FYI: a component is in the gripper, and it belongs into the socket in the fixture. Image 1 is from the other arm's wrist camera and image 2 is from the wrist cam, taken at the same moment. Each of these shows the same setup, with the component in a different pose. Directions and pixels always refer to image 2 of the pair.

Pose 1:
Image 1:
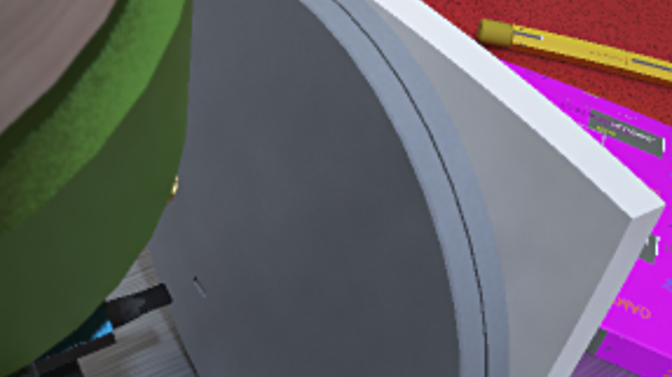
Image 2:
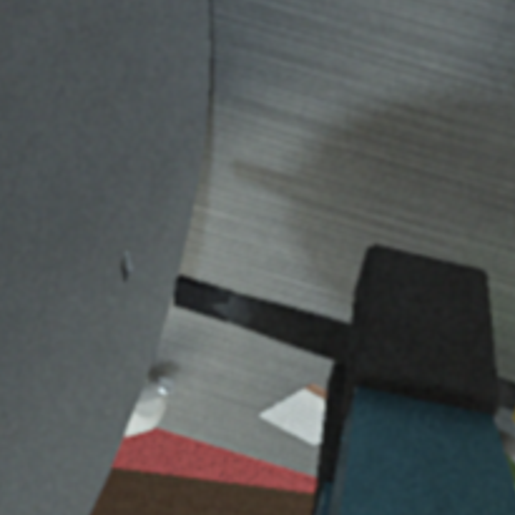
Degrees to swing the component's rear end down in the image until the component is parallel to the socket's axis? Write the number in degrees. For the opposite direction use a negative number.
1
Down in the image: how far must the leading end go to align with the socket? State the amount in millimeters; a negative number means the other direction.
-0.8
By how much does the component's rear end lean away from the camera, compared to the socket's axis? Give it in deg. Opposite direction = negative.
0
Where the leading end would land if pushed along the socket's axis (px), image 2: (126, 273)
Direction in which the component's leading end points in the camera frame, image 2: [-0.95, -0.30, 0.01]
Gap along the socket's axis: 7.2 mm

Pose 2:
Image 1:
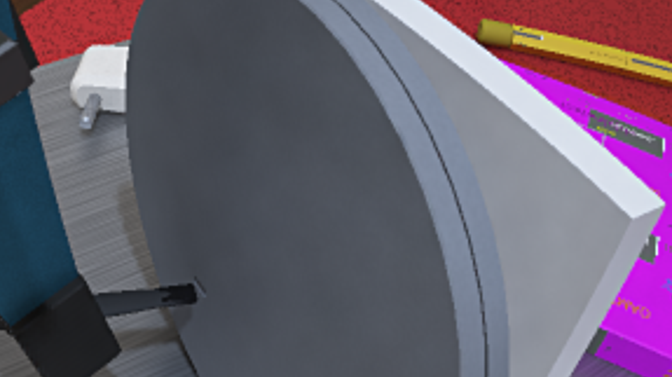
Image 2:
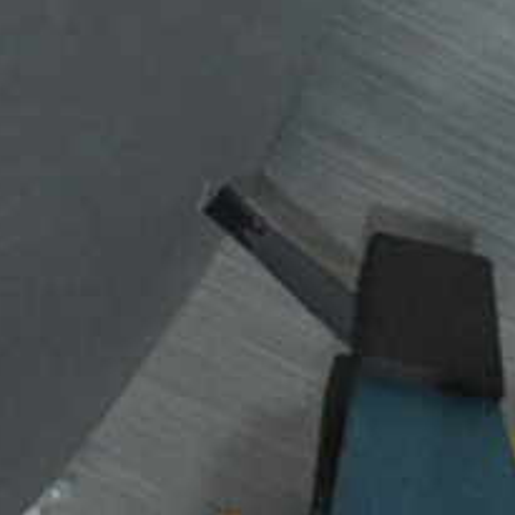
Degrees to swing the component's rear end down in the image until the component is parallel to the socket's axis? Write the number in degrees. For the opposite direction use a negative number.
-13
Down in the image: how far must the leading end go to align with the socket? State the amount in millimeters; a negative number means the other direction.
0.9
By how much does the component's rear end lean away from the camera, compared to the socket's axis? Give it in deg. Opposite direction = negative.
9
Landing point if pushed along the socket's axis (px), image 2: (206, 193)
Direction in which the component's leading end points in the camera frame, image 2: [-0.73, -0.66, -0.21]
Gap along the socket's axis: 1.0 mm

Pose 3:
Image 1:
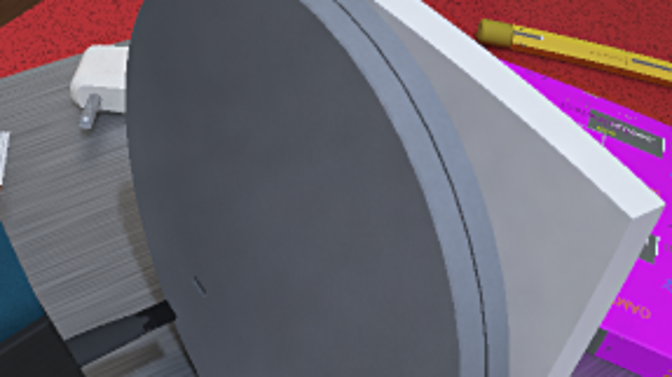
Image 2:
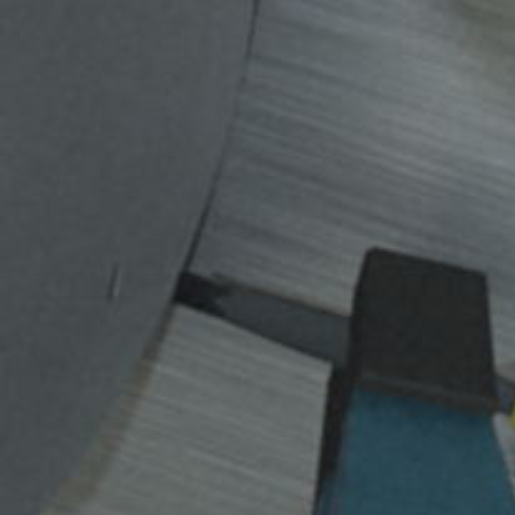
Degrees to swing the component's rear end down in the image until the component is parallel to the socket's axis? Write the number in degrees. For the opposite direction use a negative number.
3
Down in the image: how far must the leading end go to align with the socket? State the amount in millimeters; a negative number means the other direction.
2.6
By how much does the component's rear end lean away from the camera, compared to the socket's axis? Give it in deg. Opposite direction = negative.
2
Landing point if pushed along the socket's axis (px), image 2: (122, 263)
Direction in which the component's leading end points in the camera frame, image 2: [-0.95, -0.32, 0.00]
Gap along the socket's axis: 8.1 mm

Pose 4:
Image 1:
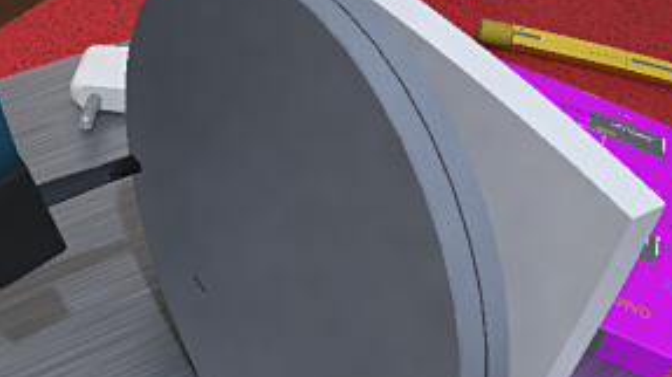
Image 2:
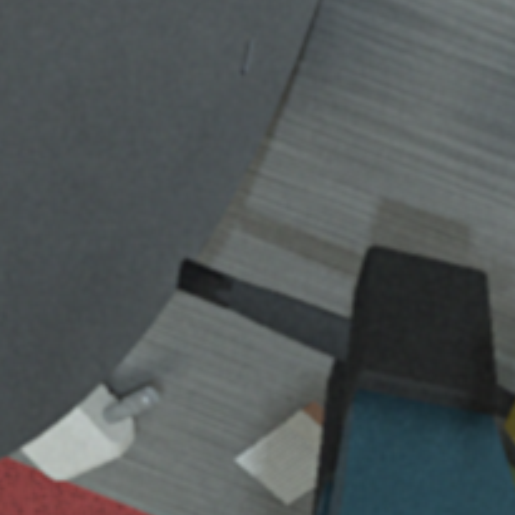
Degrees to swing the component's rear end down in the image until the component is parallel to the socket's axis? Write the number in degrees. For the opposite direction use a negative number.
2
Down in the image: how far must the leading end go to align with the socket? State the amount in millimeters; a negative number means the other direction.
-30.4
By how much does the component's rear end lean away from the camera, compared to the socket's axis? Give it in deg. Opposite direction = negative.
-2
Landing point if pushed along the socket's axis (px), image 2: (161, 265)
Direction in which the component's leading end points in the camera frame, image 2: [-0.93, -0.37, 0.04]
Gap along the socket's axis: 2.8 mm

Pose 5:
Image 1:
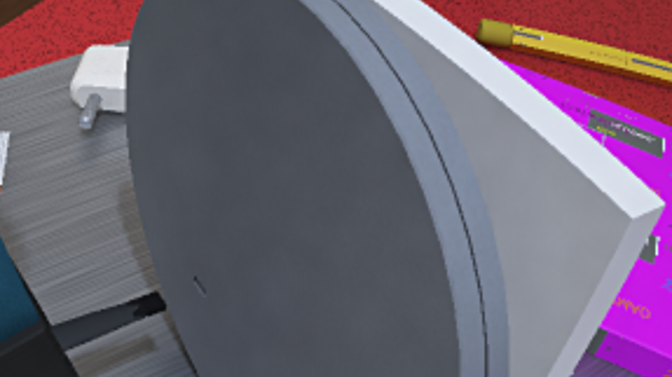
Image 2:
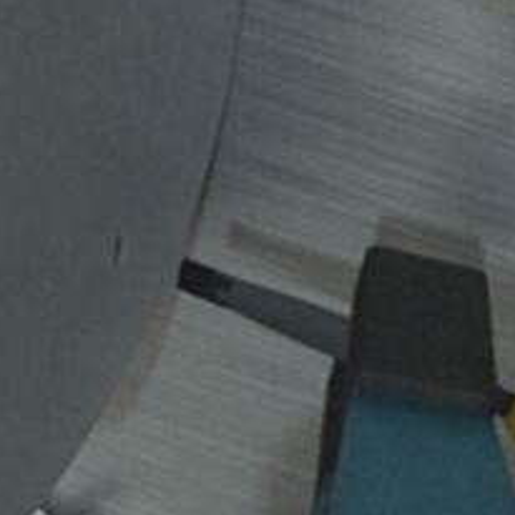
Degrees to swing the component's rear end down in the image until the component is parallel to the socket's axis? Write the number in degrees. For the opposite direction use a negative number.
0
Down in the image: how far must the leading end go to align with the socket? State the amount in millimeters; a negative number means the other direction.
0.0
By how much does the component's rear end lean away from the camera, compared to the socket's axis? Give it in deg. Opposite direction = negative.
0
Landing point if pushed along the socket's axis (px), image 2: (119, 248)
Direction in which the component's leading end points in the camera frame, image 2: [-0.93, -0.37, 0.04]
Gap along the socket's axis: 9.1 mm
